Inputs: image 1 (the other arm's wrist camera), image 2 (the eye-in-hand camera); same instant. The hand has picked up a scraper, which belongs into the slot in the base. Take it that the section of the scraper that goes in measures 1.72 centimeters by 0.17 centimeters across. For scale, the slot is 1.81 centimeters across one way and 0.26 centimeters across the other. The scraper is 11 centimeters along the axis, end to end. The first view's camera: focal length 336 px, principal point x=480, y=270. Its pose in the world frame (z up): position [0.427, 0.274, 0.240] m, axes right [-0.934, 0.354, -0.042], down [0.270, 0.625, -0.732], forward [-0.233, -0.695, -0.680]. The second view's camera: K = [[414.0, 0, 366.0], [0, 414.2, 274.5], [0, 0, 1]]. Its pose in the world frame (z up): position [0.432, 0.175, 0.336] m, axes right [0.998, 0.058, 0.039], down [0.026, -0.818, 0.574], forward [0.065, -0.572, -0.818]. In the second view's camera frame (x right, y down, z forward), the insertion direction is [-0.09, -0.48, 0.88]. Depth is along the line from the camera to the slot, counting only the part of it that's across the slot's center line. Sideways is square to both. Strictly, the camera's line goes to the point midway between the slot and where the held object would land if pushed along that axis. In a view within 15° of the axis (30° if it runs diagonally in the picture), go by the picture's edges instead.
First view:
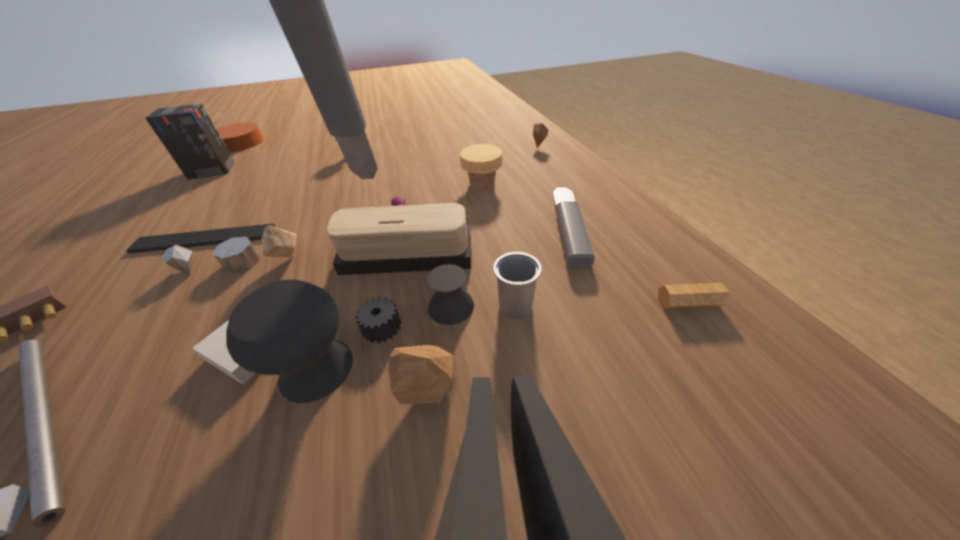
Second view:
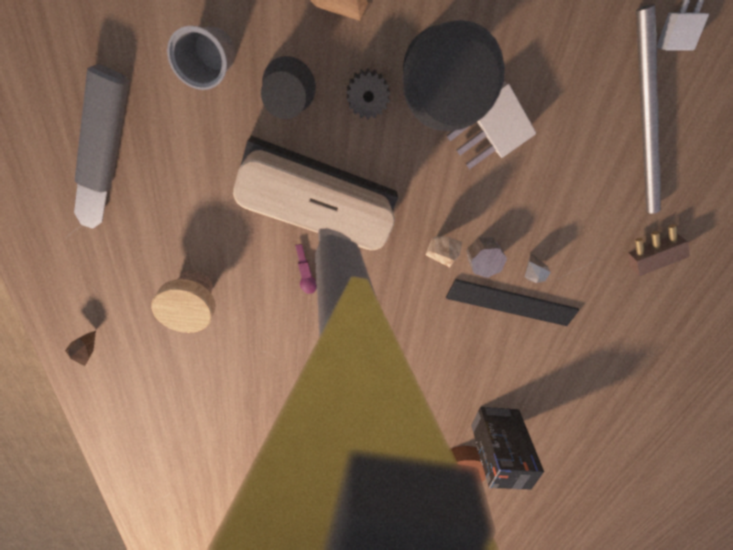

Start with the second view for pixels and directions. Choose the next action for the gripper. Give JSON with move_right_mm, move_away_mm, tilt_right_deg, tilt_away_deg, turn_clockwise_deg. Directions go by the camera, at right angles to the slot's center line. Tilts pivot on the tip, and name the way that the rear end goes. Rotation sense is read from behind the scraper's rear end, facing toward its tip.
{"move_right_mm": -5.3, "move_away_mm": -1.9, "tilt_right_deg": -2, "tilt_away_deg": 6, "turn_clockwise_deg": 1}
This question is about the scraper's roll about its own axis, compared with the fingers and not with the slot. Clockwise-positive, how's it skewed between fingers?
+10°
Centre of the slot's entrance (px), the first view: x=391, y=222
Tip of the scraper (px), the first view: x=368, y=178
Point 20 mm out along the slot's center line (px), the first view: x=383, y=199
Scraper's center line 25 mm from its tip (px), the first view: x=354, y=144
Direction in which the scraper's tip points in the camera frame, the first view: [0.04, 0.56, 0.83]
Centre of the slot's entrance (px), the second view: x=324, y=204
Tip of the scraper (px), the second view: x=333, y=230
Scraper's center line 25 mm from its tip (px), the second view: x=336, y=245
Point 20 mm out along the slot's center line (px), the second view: x=323, y=216
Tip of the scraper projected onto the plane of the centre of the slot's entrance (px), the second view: x=332, y=207
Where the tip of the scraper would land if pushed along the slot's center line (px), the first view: x=383, y=222
